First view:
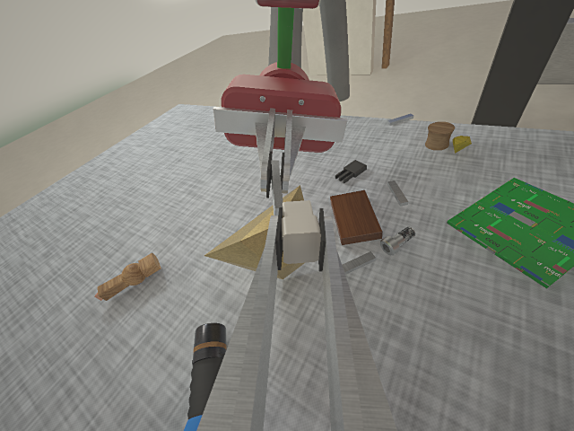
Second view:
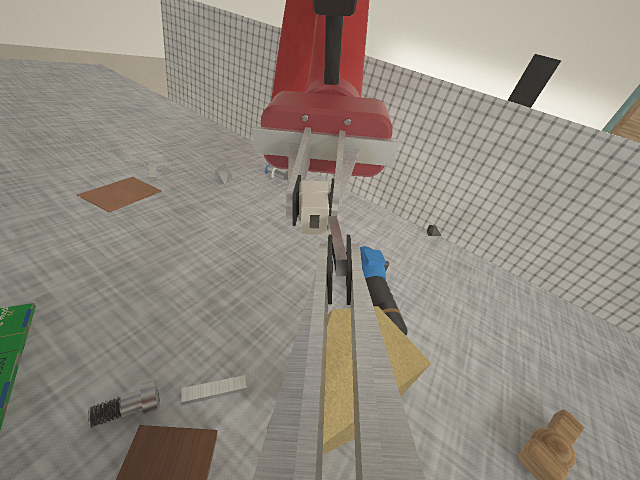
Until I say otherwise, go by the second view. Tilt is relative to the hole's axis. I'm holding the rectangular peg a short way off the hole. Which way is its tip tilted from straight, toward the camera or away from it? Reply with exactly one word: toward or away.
away

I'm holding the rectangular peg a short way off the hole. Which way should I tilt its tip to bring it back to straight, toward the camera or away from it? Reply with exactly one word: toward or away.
toward

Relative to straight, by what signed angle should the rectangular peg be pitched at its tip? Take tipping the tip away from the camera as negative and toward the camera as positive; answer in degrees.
+10°

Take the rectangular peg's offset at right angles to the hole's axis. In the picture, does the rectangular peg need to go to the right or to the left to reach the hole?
It needs to go to the left.

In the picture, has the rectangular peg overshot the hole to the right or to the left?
It has overshot to the right.

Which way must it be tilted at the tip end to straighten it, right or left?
right
